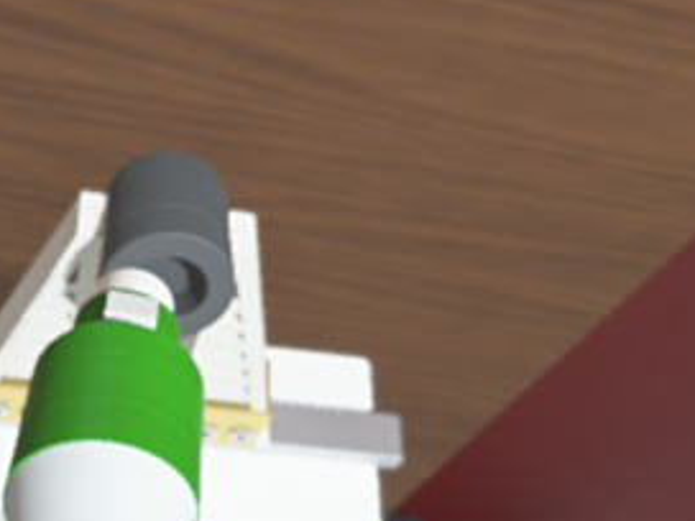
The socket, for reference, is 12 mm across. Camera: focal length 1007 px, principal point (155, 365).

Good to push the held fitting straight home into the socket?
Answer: Not yet. Swing the held fitting's rear end 4 degrees to the right and 3 degrees away from the viewer, pivoting on its tip. Shift the held fitting 5.3 mm to the right and 17.1 mm away from the viewer. Then guide it straight in.
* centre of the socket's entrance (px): (168, 289)
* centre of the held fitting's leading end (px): (130, 302)
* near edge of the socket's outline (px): (169, 258)
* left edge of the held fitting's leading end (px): (91, 300)
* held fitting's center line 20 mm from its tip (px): (115, 407)
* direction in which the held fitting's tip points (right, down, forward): [0.06, -0.63, 0.77]
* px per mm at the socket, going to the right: 6.4
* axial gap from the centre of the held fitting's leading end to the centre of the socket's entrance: 24.3 mm
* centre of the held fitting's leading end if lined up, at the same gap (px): (171, 399)
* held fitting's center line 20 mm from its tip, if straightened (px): (128, 415)
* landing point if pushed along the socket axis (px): (132, 195)
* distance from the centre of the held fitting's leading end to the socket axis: 17.9 mm
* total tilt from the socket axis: 5 degrees
